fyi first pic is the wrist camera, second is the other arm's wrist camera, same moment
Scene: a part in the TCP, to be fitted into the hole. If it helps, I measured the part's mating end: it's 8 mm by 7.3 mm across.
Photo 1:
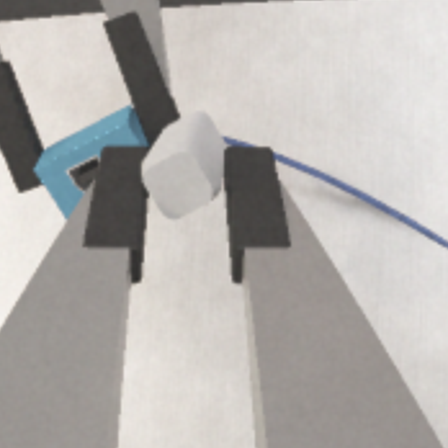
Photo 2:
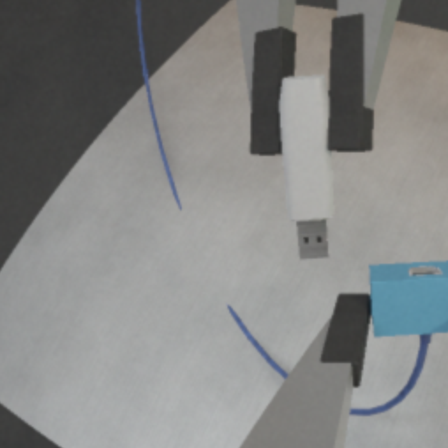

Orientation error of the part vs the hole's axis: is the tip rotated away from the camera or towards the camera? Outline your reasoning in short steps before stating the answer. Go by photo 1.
Tip at (198, 133)
30 mm back along its center line: (187, 162)
If it were straight, that would be at (200, 183)
The difference has a component of 18.0 px towards the camera
At about 4.62 px/mm, that's 18.0 / 4.62 = 3.9 mm
Its tail end leans asin(3.9 / 30) = 7° that way, so its tip points away from the camera
So: Away
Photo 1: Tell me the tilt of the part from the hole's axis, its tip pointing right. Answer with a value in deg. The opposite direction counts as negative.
6
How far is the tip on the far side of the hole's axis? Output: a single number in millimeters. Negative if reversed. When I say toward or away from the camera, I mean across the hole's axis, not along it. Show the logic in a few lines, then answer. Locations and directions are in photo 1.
Photo 1: tip at (198, 133), hole at (89, 176)
Photo 2: tip at (314, 253), hole at (424, 270)
Let g be the gap along the axis, d the offset away from photo 1's camera, and s the offset to the right in photo 1
s ≈ 24.9 mm
In photo 1 it looks -17.4 mm out along the axis: 0.4 g + 0.9 d - 0.15 s = -17.4
In photo 2 it looks 5.5 mm out along the axis: 0.96 g + 0.24 d + 0.14 s = 5.5
Solving: g = 6.6 mm, d = -18.1 mm
So: -18.1
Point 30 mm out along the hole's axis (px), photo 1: (73, 229)
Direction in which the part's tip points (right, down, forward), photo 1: [0.08, -0.24, 0.97]
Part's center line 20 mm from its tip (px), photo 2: (309, 184)
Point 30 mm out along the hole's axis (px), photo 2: (422, 164)
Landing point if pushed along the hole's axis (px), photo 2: (316, 276)
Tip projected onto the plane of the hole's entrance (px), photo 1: (198, 124)
